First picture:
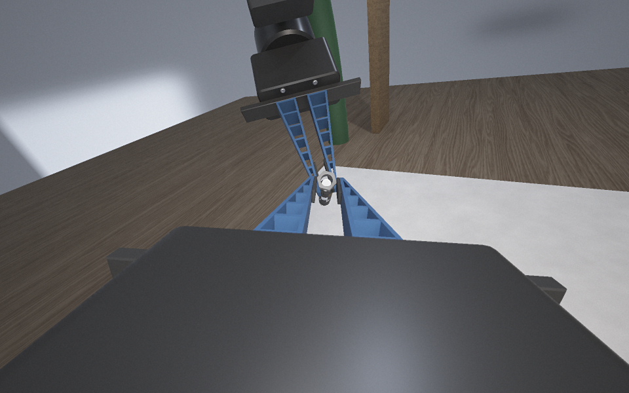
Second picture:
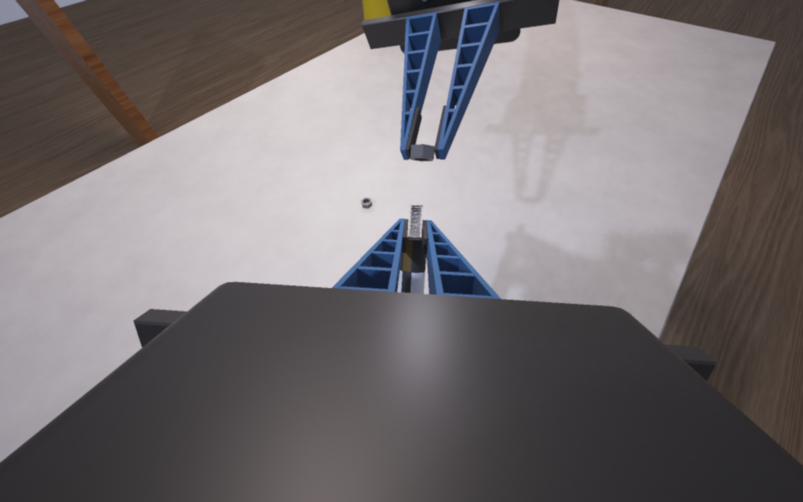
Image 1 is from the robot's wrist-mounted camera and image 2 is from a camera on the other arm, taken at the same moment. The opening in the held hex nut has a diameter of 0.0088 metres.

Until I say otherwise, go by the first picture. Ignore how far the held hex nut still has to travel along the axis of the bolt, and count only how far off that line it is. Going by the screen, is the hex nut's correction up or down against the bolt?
The correction is up on the screen.
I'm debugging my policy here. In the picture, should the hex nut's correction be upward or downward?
Upward
